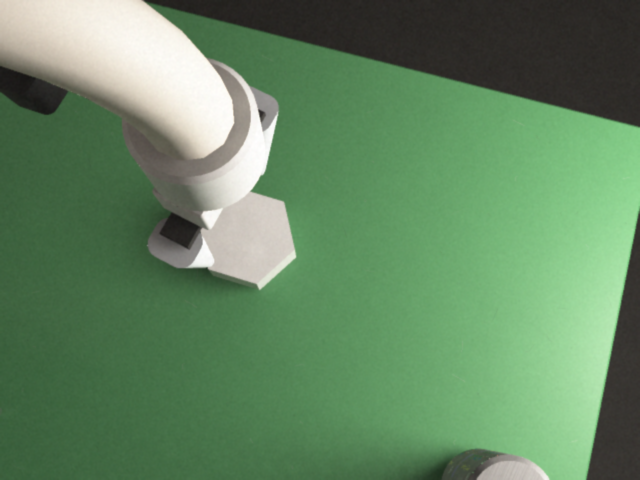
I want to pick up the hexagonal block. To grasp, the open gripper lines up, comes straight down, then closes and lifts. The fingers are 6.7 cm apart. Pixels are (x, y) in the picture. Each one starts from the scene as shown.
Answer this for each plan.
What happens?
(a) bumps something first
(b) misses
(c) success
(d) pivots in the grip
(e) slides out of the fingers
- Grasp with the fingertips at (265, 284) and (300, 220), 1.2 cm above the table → a
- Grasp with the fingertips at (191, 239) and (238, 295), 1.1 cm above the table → e
